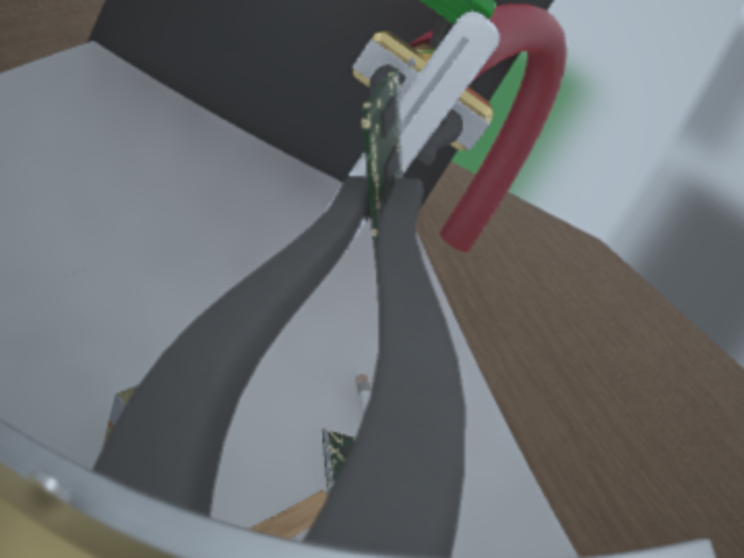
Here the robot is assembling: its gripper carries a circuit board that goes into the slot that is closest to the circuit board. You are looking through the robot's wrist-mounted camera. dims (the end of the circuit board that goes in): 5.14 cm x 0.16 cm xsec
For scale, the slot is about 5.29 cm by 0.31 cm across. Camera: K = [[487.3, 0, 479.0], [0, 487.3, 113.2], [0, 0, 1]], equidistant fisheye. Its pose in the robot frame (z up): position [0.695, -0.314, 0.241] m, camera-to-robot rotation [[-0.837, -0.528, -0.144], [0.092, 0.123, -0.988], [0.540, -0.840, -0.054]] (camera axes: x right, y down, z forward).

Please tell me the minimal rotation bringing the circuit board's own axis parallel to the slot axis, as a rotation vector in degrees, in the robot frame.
[8, 0, -1]

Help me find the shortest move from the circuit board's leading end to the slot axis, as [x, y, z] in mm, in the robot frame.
[0.6, 1.0, 7.5]

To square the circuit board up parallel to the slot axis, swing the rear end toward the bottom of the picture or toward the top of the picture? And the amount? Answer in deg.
Up, 7 degrees

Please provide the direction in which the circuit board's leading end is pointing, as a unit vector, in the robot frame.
[0.01, -0.96, 0.28]

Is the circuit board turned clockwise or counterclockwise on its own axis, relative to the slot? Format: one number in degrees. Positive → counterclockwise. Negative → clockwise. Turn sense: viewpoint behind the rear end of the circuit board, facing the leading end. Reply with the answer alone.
35

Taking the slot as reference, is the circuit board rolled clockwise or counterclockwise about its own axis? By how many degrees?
Counterclockwise, 35 degrees

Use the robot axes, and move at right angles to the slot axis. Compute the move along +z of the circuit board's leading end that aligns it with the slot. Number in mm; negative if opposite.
7.5

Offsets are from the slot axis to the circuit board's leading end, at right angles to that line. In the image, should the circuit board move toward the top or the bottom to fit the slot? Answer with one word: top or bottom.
top

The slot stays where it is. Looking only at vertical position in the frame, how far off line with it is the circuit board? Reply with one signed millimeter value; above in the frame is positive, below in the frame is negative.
-6.6 mm

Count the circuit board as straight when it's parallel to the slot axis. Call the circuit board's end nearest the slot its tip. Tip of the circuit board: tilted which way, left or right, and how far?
4° to the right

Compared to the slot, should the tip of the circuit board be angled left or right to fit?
Left.

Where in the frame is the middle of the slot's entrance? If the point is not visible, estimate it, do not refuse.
(428, 89)

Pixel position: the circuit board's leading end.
(399, 152)

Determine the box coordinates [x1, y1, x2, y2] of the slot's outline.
[390, 35, 469, 141]

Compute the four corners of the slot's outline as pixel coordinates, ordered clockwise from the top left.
(463, 35), (469, 40), (396, 141), (390, 137)

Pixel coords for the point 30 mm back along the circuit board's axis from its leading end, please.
(374, 206)

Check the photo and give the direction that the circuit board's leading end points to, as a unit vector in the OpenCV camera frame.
[0.05, -0.36, 0.93]

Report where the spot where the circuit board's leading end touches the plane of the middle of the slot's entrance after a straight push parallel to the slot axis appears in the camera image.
(420, 105)
